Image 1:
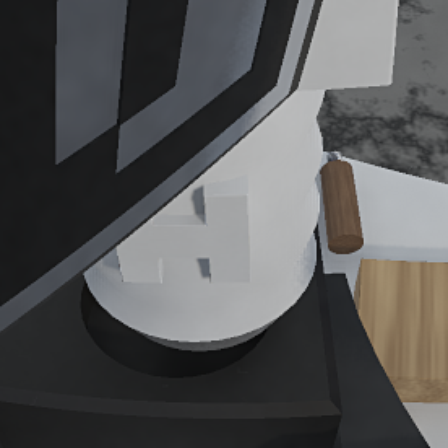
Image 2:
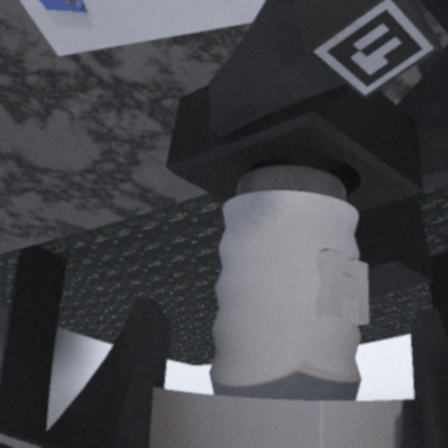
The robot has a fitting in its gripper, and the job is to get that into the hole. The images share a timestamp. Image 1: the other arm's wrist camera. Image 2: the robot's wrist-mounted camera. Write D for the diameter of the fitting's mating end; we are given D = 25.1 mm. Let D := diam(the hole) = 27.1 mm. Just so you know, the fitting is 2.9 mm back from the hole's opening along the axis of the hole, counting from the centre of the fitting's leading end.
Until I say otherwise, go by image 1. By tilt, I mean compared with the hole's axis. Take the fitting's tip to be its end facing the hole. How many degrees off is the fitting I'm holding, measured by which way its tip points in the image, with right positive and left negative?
2°
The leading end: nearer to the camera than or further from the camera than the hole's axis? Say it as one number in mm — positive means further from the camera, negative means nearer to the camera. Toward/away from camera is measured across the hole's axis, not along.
0.5
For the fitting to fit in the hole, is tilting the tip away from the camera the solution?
Yes
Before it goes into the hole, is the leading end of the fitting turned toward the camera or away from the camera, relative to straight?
toward
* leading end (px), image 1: [201, 282]
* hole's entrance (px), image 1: [177, 297]
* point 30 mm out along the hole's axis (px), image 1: [165, 144]
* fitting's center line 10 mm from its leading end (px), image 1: [197, 235]
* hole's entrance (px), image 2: [304, 180]
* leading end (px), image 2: [291, 186]
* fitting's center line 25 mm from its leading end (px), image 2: [287, 290]
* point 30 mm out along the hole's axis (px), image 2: [300, 301]
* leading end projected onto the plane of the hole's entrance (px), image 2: [292, 176]
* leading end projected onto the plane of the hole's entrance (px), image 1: [202, 293]
